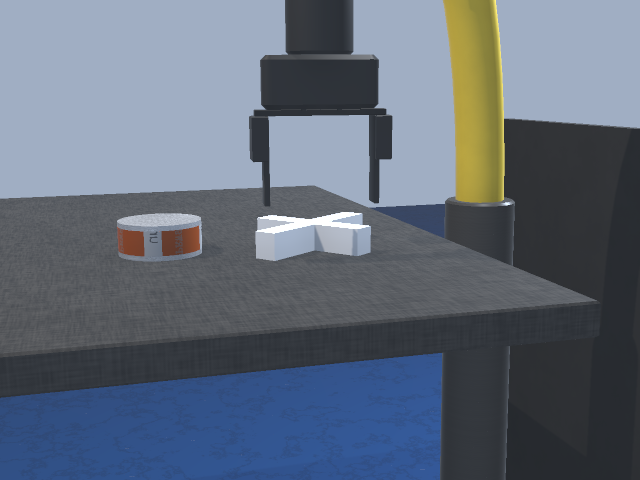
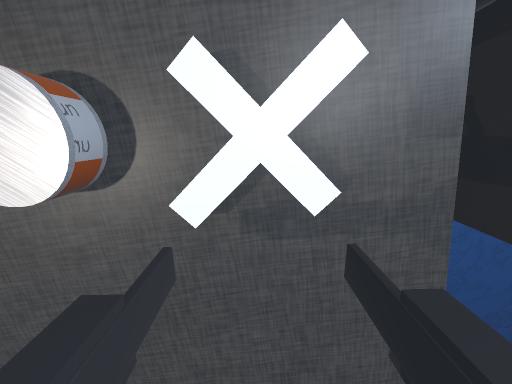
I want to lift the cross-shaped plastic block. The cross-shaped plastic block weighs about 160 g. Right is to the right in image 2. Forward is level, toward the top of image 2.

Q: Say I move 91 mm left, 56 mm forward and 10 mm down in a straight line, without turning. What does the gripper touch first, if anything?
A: Nothing
